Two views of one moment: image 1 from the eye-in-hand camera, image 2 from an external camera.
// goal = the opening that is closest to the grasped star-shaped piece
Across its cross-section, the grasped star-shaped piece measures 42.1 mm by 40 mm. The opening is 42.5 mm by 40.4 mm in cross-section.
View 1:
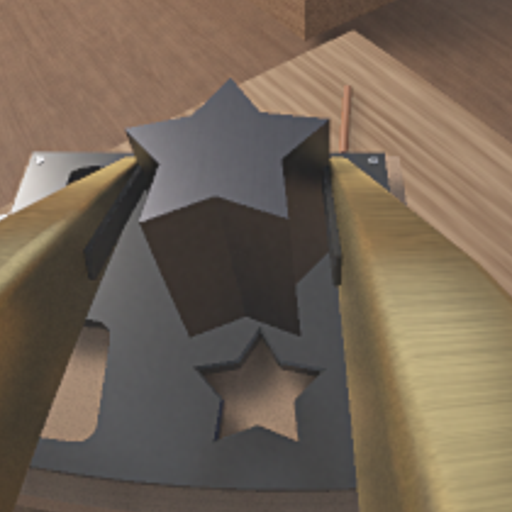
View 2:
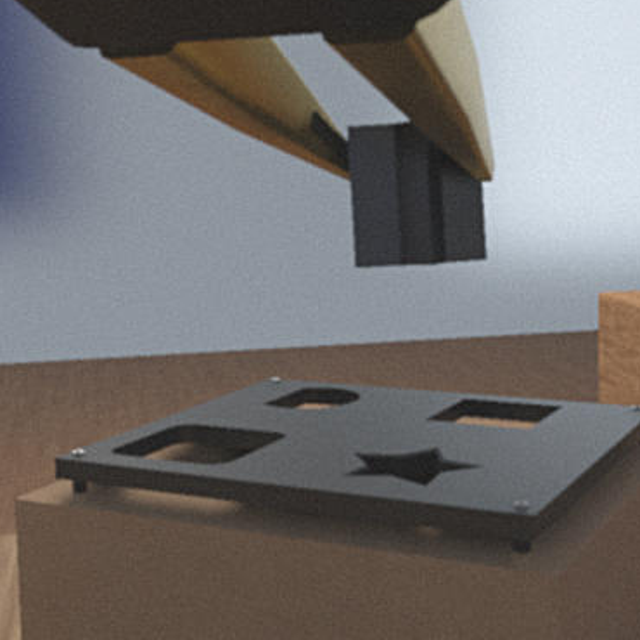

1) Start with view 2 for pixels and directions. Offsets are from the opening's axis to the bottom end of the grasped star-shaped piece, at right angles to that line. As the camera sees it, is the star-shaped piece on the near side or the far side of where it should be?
the far side
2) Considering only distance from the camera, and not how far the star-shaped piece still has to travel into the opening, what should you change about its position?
Move it closer to the camera
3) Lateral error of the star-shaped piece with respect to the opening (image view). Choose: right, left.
Right
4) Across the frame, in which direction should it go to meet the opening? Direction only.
left
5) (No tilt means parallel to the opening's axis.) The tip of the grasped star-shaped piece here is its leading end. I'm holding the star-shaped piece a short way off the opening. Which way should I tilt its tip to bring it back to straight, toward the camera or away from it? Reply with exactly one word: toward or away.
away
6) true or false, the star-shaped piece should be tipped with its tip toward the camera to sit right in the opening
false
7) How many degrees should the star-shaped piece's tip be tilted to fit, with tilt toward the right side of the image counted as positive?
-2°
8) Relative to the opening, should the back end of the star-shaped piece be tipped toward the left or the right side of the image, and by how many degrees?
Toward the right side, 2 degrees
